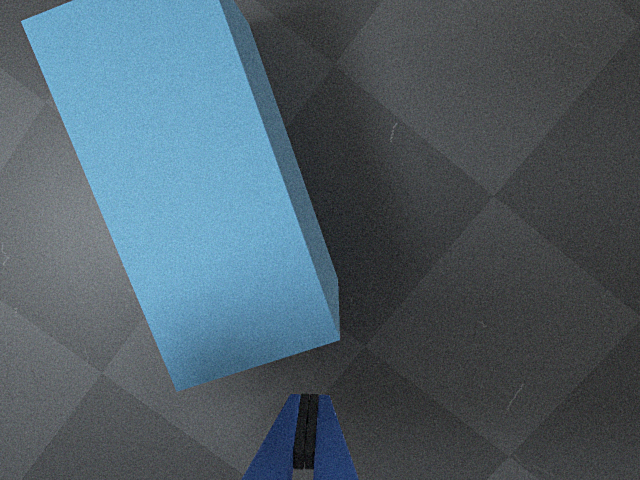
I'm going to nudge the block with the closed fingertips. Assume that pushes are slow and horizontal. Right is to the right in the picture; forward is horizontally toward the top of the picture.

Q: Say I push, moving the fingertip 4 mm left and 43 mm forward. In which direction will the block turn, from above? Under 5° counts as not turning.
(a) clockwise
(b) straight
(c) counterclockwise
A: c

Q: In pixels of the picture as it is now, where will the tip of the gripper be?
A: (292, 229)

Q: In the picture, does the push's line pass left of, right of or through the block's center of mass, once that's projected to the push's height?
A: Right of it
